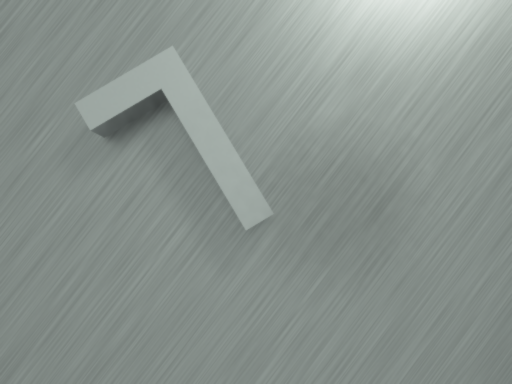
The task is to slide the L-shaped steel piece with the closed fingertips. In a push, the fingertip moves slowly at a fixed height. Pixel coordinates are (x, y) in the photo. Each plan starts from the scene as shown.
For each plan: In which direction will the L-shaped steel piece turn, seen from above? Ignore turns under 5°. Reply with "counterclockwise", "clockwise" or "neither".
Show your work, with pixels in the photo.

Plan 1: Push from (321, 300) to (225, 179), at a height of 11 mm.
Center of mass: (185, 129)
The line of the push goes through the center of mass.
That leaves almost no lever to turn it.
Answer: neither

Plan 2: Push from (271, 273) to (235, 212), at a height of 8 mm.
Center of mass: (185, 129)
The line of the push goes through the center of mass.
That leaves almost no lever to turn it.
Answer: neither
